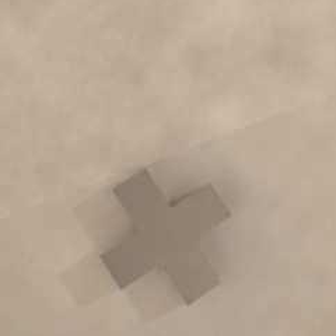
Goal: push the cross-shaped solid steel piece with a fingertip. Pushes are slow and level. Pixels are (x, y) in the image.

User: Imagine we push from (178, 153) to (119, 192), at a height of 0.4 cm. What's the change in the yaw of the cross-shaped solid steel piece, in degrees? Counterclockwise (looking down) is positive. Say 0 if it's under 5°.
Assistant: 27

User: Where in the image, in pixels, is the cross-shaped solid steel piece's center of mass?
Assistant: (166, 235)
